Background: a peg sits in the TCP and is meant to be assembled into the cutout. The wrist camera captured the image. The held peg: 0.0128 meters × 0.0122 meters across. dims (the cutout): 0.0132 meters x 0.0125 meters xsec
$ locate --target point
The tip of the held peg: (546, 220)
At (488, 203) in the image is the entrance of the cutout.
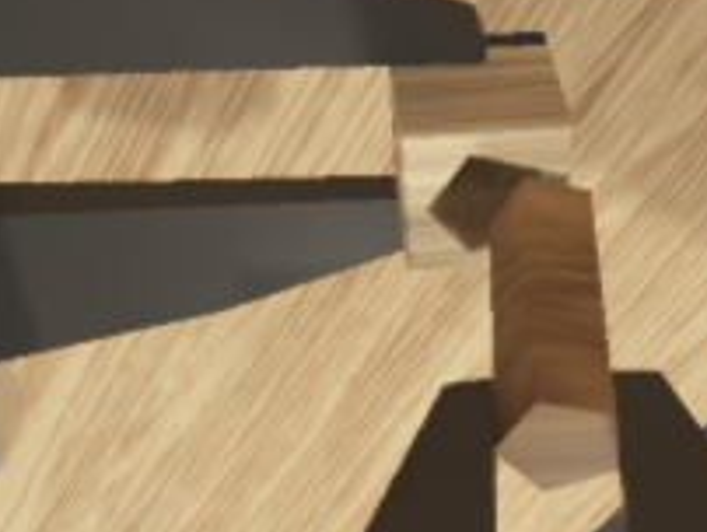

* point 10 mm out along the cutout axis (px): (499, 254)
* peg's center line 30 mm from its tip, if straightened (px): (592, 394)
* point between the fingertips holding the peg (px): (552, 390)
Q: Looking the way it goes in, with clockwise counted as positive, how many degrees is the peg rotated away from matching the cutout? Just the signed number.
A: -5.1
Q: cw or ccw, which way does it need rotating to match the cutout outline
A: cw
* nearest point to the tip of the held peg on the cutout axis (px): (491, 217)
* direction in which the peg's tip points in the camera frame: [-0.03, -0.73, 0.69]
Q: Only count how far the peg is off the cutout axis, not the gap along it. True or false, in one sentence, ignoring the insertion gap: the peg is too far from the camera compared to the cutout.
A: True, it is too far from the camera.
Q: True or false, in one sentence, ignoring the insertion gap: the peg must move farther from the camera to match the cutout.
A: False, it must not move farther from the camera.
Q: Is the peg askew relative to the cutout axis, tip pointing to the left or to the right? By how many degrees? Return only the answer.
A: right, 6.6°
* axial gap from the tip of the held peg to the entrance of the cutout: 2.8 mm
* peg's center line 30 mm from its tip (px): (558, 396)
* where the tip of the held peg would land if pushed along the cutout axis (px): (542, 207)
